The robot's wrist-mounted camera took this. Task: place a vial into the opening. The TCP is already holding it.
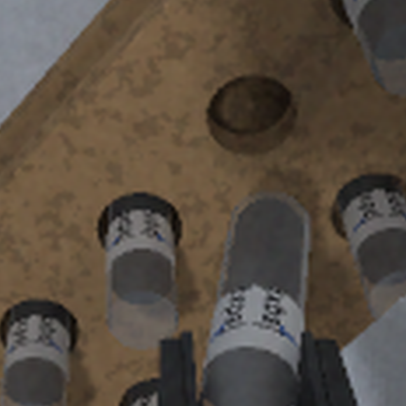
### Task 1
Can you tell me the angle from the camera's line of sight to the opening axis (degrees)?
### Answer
27
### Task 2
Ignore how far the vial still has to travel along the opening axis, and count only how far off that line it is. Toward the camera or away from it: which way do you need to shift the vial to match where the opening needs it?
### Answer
Away
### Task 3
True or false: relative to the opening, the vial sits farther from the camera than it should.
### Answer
False
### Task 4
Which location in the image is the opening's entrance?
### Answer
(251, 115)
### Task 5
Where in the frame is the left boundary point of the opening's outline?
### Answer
(207, 125)
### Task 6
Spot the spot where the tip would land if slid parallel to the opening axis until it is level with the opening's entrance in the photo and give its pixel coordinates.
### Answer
(247, 106)
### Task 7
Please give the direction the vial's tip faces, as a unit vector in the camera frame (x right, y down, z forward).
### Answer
[0.17, -0.52, 0.83]
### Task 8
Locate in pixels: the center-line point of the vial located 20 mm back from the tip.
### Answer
(259, 312)
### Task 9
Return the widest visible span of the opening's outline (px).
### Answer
91
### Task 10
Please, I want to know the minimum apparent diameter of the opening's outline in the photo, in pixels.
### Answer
80
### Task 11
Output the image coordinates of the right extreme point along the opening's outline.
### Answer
(296, 106)
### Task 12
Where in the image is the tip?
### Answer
(270, 221)
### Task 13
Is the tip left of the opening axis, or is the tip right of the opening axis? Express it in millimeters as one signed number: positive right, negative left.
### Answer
0
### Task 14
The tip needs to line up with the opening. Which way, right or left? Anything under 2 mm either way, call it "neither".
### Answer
neither
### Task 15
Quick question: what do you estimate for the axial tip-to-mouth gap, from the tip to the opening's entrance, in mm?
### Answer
33
